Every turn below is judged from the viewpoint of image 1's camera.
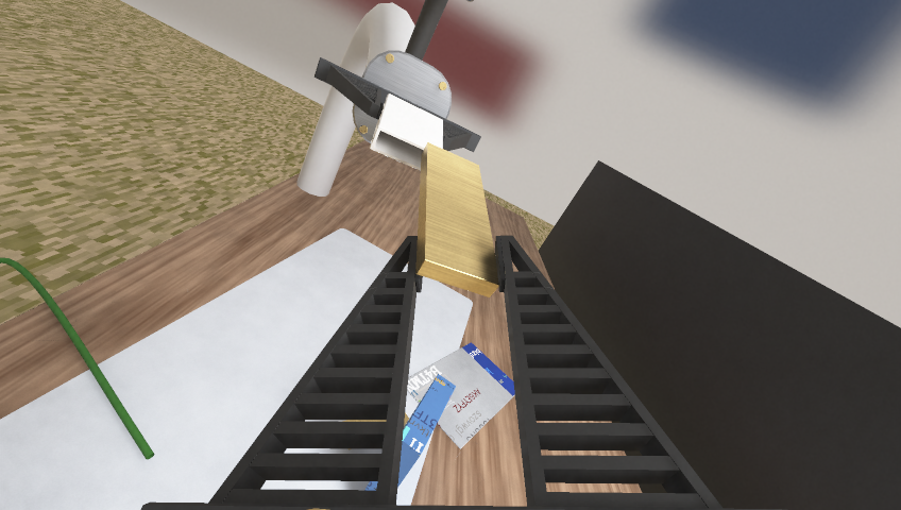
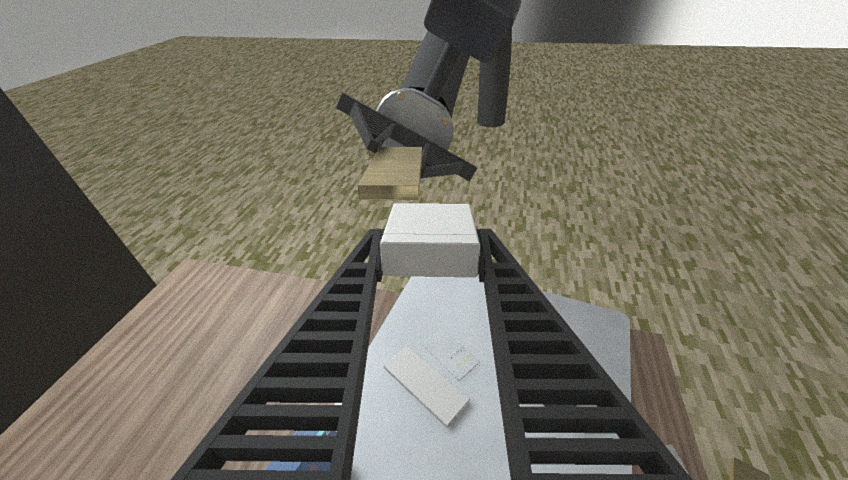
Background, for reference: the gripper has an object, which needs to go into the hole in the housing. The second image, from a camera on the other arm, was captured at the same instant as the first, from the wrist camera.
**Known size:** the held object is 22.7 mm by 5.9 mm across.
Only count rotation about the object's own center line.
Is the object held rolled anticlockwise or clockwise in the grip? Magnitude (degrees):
clockwise, 28.1 degrees
